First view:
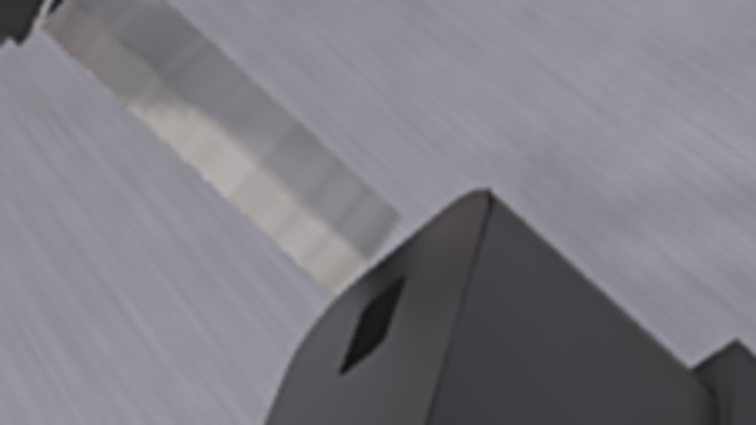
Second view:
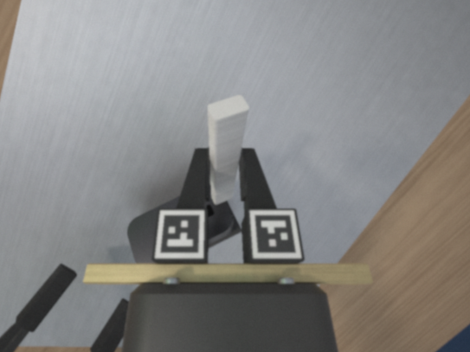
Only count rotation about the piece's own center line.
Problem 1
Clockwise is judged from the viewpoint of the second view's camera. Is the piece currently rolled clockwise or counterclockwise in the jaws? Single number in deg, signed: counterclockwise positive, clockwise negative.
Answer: +23
